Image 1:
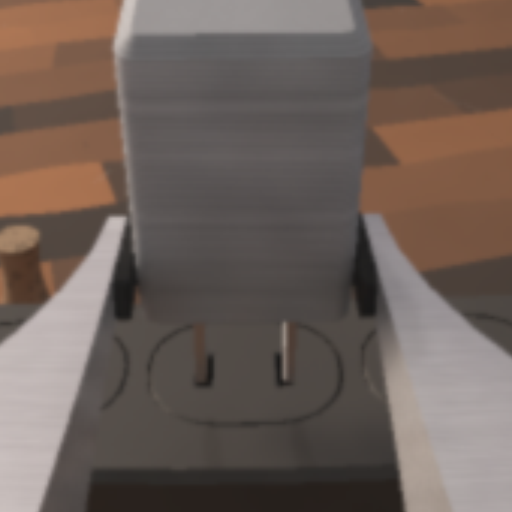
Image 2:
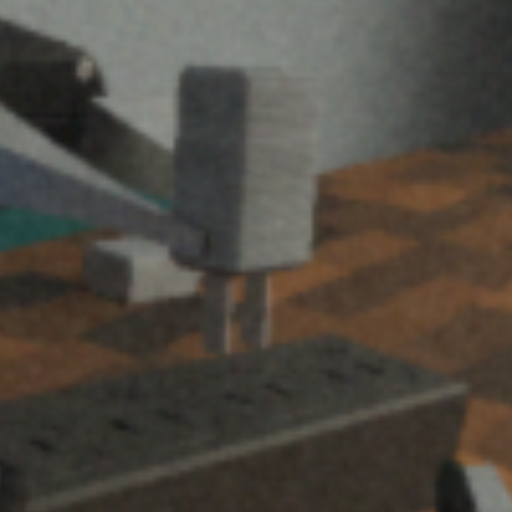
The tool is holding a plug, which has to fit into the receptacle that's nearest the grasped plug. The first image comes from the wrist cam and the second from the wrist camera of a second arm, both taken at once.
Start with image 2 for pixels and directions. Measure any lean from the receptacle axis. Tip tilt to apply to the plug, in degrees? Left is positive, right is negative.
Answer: +5°
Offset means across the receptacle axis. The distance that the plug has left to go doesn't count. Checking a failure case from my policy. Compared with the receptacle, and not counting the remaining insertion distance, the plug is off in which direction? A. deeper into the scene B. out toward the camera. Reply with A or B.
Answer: A
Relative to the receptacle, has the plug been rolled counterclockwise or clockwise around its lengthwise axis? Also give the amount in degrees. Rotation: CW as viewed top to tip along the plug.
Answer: clockwise, 1°
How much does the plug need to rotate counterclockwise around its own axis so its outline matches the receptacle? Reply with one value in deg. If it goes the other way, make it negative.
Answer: 1
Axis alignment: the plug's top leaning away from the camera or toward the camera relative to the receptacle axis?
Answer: away
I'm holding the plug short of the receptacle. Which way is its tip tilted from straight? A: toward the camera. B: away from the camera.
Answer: A
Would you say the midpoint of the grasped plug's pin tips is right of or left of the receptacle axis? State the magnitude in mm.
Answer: left, 6 mm
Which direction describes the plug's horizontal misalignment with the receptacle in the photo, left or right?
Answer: Left
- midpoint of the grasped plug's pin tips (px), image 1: (245, 368)
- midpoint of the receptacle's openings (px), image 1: (245, 369)
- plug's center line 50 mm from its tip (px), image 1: (243, 75)
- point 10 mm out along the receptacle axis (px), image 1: (245, 321)
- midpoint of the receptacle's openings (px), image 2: (257, 394)
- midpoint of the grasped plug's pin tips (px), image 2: (234, 349)
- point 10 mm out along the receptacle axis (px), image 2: (264, 348)
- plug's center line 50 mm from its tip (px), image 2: (248, 113)
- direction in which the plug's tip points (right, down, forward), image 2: [-0.04, 0.97, 0.26]
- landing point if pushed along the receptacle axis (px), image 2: (229, 382)
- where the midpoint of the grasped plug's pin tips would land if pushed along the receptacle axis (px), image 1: (245, 403)
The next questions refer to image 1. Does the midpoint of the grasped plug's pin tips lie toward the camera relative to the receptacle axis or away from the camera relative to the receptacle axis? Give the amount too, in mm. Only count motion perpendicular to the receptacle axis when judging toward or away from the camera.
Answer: toward, 8 mm
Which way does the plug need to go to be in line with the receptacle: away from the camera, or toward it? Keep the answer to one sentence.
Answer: It needs to go away from the camera.
